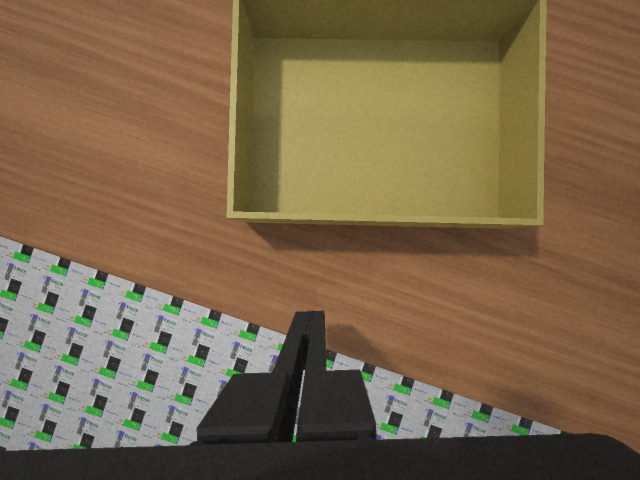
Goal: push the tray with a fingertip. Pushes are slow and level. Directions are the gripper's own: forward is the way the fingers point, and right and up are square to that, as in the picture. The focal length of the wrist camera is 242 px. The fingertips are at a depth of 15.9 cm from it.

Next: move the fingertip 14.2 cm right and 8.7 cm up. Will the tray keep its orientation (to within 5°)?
No.

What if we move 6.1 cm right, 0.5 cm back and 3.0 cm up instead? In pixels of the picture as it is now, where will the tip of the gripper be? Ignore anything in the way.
[404, 276]

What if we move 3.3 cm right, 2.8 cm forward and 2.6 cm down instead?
[356, 344]

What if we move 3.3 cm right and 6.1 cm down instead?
[364, 416]
